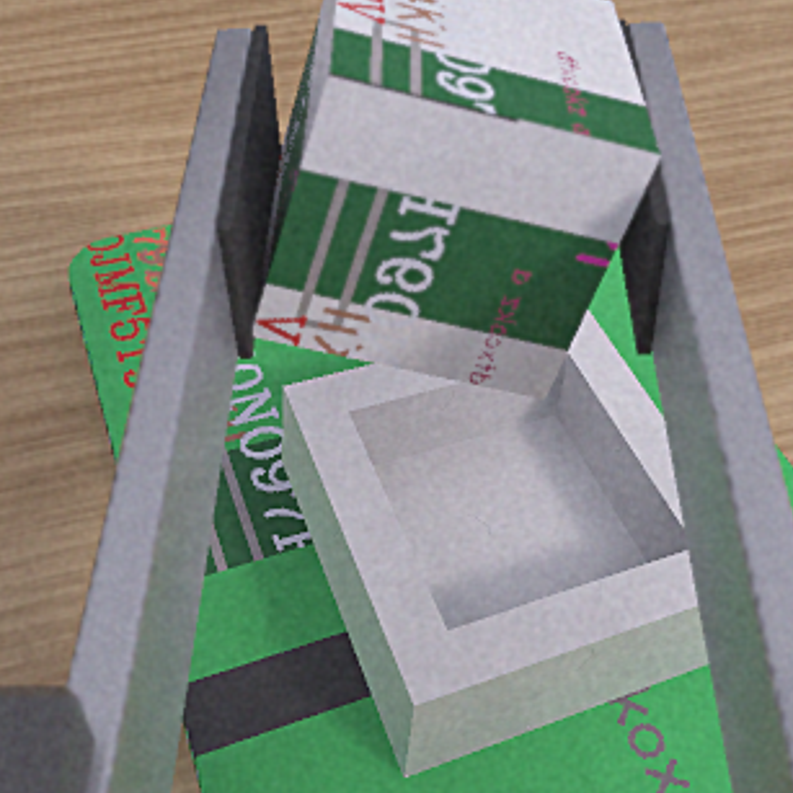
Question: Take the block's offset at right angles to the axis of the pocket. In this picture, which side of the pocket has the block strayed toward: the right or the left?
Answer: It has strayed toward the left.
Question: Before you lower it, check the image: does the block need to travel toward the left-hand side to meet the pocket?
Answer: No
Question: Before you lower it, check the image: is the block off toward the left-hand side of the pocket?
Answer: Yes
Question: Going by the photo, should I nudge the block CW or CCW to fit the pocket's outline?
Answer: Nudge it 22.6° CCW.
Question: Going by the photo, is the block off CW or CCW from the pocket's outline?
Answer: It's off 22.6° CW.
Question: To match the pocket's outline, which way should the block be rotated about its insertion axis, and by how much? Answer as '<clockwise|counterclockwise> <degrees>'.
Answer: counterclockwise 22.6
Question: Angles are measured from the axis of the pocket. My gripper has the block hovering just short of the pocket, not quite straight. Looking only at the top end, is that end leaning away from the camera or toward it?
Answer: Away from the camera.
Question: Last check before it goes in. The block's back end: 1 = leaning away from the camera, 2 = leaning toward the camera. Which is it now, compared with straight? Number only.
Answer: 1
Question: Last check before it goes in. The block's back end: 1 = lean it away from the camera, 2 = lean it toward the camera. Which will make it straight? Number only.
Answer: 2
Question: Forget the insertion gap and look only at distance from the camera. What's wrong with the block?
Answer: Too close to the camera.
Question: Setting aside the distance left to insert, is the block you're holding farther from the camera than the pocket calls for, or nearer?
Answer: Nearer
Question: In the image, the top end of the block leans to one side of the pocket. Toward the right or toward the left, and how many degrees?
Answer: Toward the right, 11.3°
